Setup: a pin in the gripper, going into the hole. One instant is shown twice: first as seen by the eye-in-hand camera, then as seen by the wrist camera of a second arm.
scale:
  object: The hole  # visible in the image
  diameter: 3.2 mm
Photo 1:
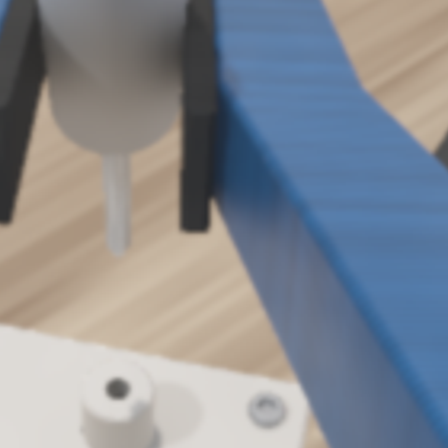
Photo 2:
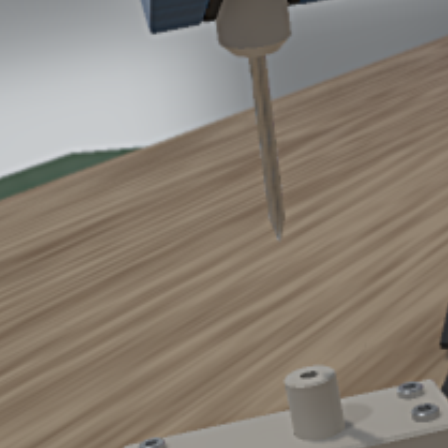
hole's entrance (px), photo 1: x=117, y=389
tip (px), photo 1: x=119, y=256
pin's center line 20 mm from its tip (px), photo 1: x=116, y=174
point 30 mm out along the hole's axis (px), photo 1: x=117, y=242
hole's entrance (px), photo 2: x=309, y=374
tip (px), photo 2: x=279, y=240
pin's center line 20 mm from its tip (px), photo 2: x=266, y=129
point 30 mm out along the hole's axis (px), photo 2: x=277, y=205
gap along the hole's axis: 23.3 mm
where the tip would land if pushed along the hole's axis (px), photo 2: x=304, y=369
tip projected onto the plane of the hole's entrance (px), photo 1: x=119, y=367

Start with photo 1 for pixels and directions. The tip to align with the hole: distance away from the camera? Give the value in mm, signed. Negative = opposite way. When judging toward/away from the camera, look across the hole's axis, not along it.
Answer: -3.0

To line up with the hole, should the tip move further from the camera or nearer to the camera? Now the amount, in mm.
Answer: 3.0 mm nearer

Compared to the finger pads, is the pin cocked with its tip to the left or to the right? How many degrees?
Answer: 0°

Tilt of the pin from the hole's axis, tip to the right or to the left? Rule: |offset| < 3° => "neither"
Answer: neither

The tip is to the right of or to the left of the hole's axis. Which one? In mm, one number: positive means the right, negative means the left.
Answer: 0.2

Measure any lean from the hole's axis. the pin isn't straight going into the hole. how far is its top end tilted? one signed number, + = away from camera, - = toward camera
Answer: -12°
